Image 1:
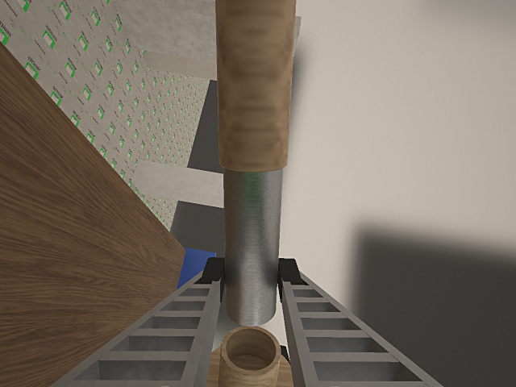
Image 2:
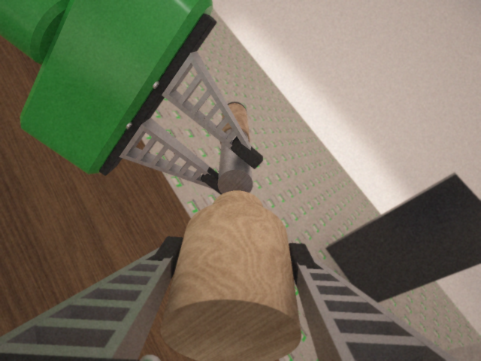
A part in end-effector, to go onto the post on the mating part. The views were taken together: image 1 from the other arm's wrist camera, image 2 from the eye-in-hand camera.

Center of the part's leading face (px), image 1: (251,347)
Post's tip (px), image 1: (251,307)
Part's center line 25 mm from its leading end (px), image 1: (247,383)
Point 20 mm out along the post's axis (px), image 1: (250,339)
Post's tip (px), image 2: (235,184)
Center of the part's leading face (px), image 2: (237,210)
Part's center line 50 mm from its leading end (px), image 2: (233,284)
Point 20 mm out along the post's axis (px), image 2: (235,202)
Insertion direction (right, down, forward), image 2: [-0.02, -0.55, 0.84]
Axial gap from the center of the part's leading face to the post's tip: 0.0270 m
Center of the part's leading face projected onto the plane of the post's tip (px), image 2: (237,185)
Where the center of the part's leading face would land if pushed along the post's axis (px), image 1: (251,305)
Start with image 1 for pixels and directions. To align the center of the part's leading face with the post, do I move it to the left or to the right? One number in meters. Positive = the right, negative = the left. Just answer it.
-0.0004
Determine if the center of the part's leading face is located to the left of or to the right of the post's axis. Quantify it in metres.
Right, 0.0004 m
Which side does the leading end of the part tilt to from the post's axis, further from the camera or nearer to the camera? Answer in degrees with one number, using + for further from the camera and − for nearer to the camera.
0.2
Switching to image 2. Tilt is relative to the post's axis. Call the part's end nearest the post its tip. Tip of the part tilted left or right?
Right
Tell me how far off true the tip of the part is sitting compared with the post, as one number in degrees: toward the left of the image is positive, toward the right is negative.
-2.9°
